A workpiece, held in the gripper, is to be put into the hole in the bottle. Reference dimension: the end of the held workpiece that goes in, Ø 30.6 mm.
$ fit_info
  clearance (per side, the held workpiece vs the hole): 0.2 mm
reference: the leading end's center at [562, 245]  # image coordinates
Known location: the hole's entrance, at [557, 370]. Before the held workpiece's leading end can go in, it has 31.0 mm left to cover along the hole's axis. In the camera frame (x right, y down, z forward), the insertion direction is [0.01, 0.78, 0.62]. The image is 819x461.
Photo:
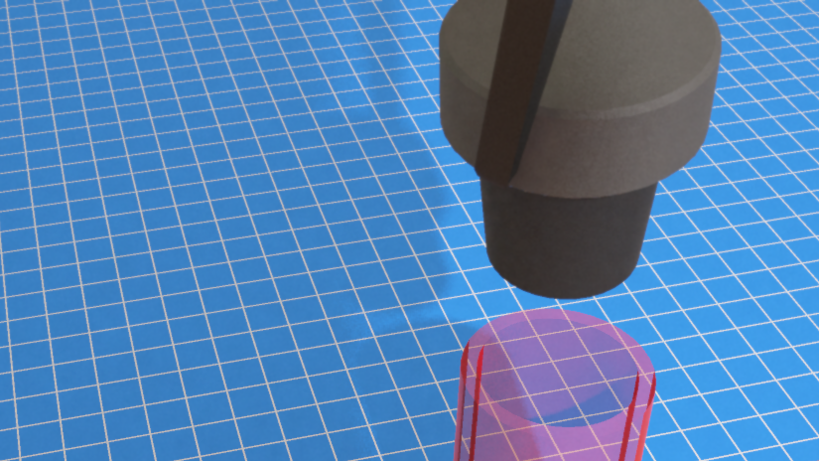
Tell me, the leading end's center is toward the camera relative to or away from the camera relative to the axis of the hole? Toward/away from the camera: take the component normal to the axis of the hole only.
Toward
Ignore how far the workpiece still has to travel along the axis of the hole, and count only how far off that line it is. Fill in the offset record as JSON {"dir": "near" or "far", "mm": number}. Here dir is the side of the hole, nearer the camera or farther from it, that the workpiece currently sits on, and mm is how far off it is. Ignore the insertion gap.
{"dir": "near", "mm": 1.7}
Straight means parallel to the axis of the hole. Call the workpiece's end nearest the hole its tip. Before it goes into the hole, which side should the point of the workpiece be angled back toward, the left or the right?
It should be angled back toward the left.
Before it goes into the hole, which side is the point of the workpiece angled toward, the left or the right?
It's angled toward the right.
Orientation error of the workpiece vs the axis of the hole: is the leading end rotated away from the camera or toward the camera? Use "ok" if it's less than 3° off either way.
Away
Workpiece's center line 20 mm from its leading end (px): [568, 157]
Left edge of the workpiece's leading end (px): [486, 238]
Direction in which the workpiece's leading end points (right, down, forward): [0.07, 0.72, 0.69]
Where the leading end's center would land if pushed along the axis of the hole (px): [545, 374]
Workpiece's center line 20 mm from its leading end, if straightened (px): [574, 150]
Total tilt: 6.6°
